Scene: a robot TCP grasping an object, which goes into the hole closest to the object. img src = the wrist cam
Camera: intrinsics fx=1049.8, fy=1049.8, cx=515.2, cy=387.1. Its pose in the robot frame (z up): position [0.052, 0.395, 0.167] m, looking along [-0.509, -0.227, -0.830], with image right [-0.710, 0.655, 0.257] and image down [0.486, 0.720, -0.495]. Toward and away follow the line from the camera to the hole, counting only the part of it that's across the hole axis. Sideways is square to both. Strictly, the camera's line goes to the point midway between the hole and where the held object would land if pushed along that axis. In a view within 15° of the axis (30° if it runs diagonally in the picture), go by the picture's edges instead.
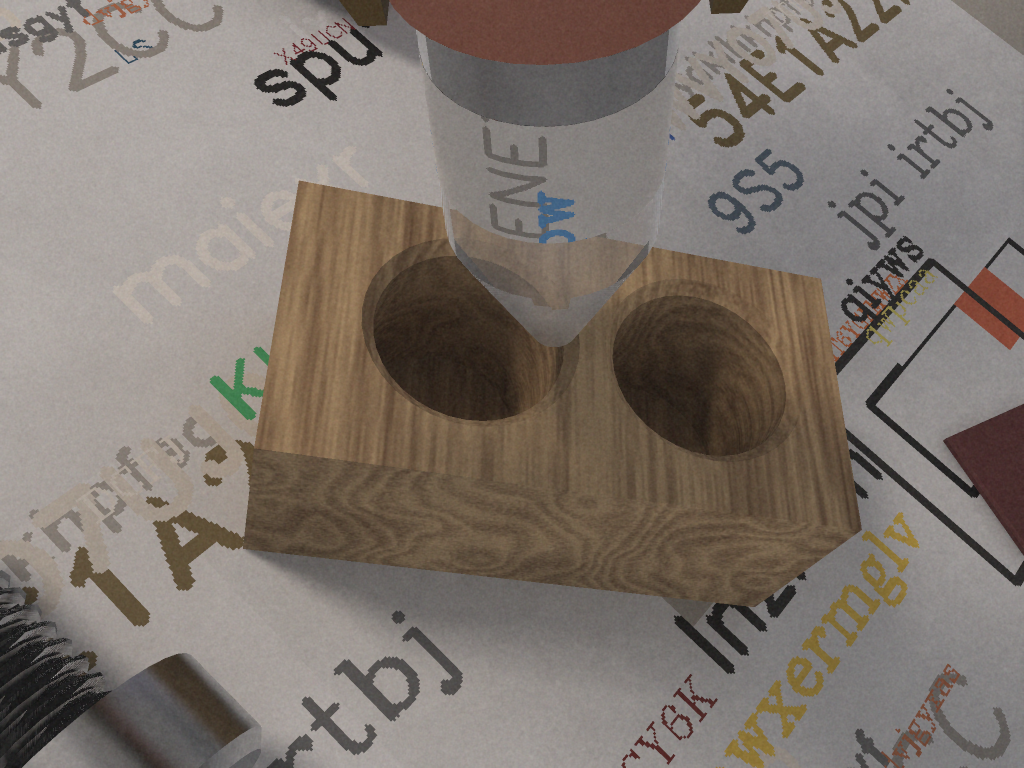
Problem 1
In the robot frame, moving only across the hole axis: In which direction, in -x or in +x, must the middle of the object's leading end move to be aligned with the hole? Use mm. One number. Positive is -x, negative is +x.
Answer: -10.1
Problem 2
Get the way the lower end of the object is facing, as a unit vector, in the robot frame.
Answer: [-0.20, 0.23, -0.95]
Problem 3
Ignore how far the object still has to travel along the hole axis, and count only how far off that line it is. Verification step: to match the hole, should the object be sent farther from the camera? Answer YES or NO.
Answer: NO
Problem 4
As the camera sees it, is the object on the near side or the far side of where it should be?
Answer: the far side
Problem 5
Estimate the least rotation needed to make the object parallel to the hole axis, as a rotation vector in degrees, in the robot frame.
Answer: [-13, -11, 0]
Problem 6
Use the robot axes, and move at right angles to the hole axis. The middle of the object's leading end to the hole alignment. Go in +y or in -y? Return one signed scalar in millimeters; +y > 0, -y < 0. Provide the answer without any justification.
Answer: -7.6
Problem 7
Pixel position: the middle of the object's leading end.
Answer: [554, 328]
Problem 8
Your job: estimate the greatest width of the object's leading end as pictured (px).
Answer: 46 px
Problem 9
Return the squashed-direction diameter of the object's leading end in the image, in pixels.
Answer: 37 px
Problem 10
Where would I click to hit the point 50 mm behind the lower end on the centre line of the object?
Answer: [549, 71]
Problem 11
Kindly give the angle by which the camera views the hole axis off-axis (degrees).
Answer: 36°
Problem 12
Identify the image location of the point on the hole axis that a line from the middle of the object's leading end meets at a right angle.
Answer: [475, 323]
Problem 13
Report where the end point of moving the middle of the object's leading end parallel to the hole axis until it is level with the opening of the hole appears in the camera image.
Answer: [552, 332]
